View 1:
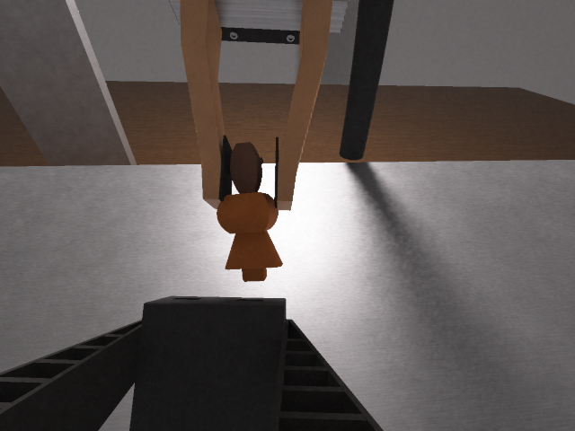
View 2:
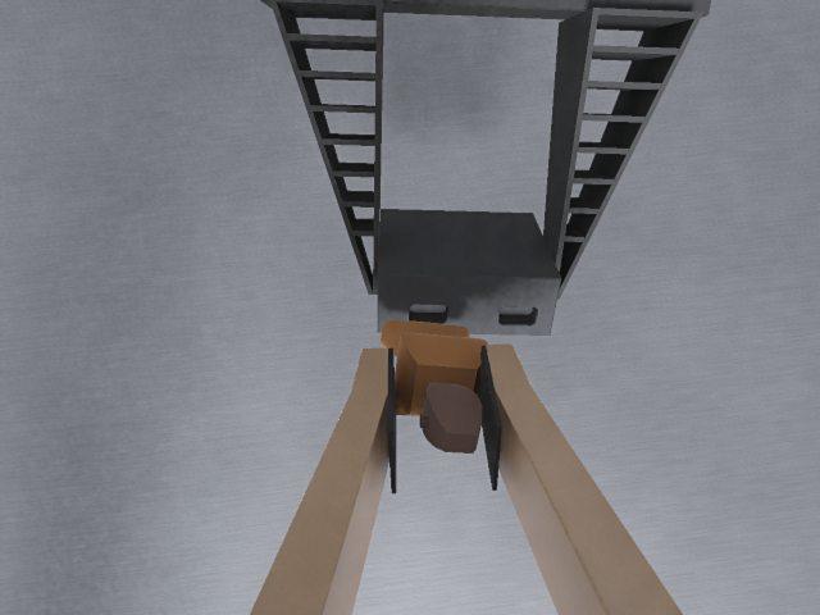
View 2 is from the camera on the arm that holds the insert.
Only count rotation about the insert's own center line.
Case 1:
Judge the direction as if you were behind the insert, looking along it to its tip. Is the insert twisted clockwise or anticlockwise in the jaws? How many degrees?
clockwise, 10°
